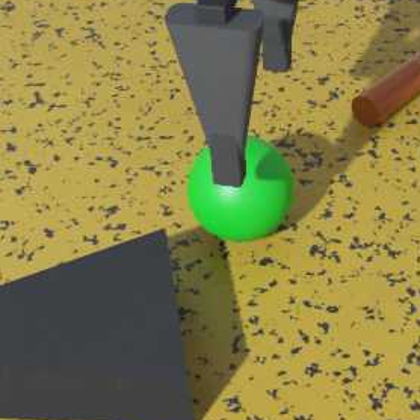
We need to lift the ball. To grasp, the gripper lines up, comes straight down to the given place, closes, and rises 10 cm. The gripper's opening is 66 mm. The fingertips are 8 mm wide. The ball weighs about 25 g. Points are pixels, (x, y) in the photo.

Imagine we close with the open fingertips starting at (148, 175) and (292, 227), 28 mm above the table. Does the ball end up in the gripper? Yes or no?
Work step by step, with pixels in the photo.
Way in: clear.
The fingers overlap it by 10 mm from their tips.
They meet a corner or a slope.
That's too steep for friction to hold.
Answer: No
